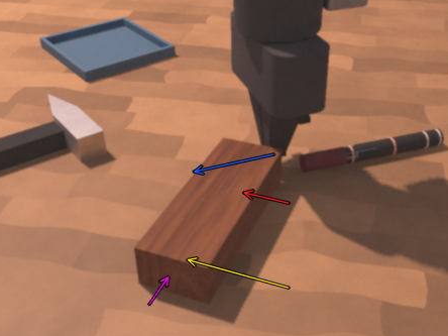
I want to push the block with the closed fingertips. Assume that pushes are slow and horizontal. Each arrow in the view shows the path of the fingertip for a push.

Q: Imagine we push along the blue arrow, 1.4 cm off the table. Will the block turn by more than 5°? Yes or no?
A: Yes
